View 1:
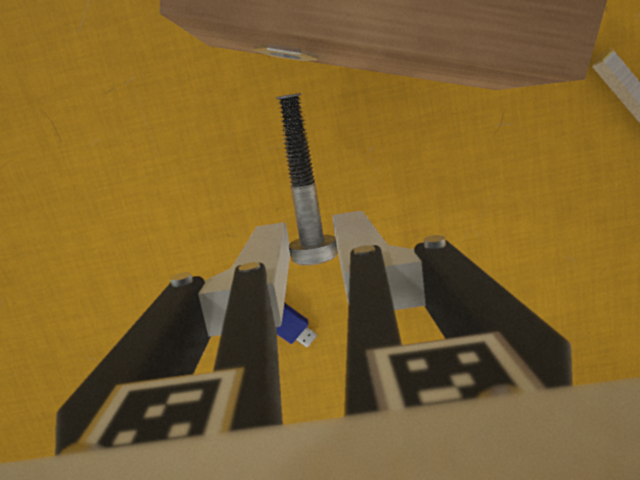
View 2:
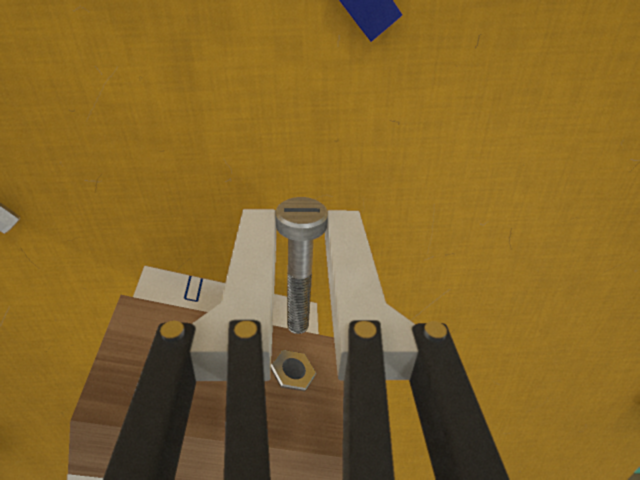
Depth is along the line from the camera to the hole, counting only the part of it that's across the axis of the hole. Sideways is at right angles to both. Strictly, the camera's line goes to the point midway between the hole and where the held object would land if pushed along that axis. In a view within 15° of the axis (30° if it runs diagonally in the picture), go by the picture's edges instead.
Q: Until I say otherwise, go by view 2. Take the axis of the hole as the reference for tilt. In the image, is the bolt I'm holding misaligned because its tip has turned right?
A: Yes

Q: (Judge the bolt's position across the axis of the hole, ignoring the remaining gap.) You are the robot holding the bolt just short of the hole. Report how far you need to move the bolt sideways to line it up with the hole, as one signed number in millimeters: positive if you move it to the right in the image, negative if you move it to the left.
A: +5.8 mm

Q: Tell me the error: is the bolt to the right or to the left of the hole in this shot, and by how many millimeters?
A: To the left, 5.8 millimeters

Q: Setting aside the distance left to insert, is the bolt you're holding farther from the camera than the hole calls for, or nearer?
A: Farther

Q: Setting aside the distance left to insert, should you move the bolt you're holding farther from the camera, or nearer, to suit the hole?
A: Nearer

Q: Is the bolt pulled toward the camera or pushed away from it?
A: pushed
